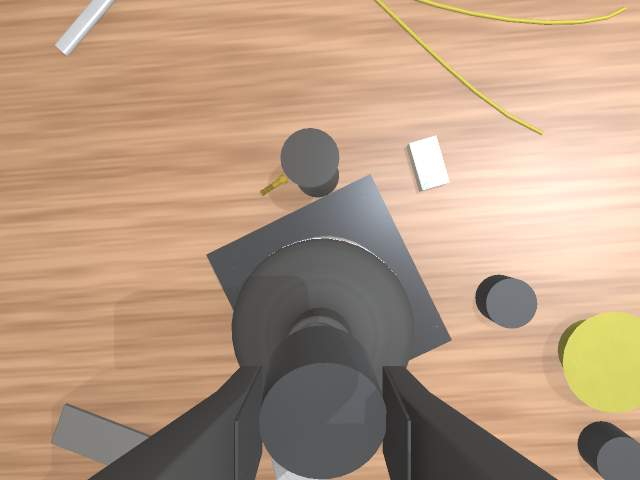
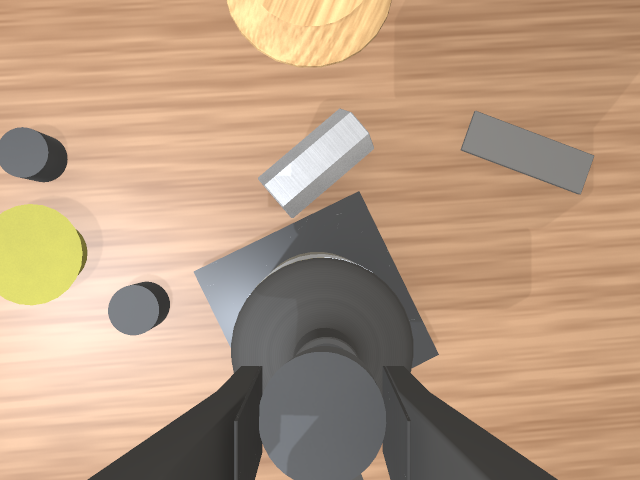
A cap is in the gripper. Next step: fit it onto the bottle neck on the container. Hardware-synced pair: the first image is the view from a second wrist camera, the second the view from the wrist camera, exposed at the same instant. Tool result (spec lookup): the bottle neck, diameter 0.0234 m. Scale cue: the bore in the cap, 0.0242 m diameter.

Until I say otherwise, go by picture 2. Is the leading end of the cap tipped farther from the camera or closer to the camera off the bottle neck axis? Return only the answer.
farther
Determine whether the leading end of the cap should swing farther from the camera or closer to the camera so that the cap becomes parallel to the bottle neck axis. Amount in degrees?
10° closer
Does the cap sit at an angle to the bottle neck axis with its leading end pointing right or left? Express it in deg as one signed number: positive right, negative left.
3
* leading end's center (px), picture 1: (319, 375)
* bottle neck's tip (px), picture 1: (318, 351)
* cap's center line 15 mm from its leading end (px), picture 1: (322, 406)
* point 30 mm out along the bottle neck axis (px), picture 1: (313, 381)
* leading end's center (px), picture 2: (325, 400)
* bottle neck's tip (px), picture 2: (326, 372)
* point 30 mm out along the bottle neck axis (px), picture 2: (331, 405)
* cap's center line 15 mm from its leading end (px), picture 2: (323, 411)
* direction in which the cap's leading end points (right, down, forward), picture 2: [0.04, 0.18, 0.98]
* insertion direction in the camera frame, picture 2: [-0.04, 0.01, 1.00]
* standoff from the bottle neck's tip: 25.5 mm
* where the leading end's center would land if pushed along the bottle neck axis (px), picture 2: (322, 373)
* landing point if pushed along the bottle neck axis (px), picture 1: (323, 350)
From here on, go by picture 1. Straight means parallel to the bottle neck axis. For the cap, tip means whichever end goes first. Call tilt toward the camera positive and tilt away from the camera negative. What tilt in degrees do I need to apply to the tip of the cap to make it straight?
-9°
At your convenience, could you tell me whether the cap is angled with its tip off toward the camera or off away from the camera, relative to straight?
Toward
